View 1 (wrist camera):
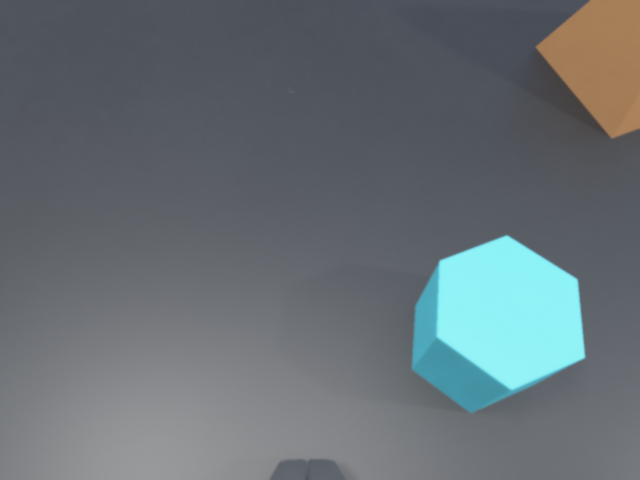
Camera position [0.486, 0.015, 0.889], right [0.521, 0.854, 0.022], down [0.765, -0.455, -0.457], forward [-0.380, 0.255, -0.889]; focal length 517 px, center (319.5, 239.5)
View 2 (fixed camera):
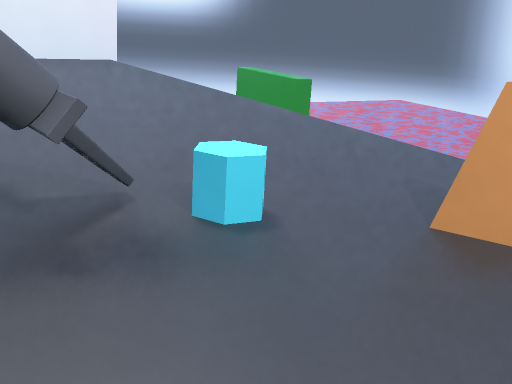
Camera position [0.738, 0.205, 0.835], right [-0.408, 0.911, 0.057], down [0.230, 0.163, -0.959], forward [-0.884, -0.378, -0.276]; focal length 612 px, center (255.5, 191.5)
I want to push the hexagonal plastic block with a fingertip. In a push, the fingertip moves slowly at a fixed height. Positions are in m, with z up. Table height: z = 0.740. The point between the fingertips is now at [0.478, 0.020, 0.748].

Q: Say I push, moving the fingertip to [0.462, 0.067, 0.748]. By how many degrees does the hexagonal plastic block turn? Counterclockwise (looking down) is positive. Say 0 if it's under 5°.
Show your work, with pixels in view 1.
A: The push goes from [307, 465] to [420, 319].
In view 1, it goes mostly up.
The center of mass is at [488, 328]. Projected to the push's height, it's at [478, 337].
The push's line passes left of the center of mass.
Pushing up, left of the center of mass, turns it clockwise.
Answer: -23
